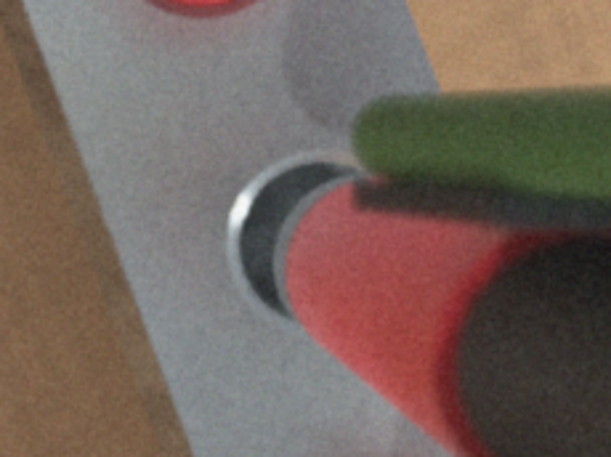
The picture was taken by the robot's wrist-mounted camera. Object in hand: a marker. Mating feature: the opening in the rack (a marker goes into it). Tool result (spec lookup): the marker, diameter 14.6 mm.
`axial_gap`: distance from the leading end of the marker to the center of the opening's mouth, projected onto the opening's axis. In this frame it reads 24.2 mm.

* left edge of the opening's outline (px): (239, 244)
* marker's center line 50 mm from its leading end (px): (488, 319)
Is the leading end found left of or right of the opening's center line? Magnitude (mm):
right, 0.2 mm
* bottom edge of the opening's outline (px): (325, 329)
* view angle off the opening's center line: 7°
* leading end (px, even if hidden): (365, 263)
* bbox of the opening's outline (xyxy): [240, 162, 412, 328]
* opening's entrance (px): (325, 245)
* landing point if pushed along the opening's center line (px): (327, 248)
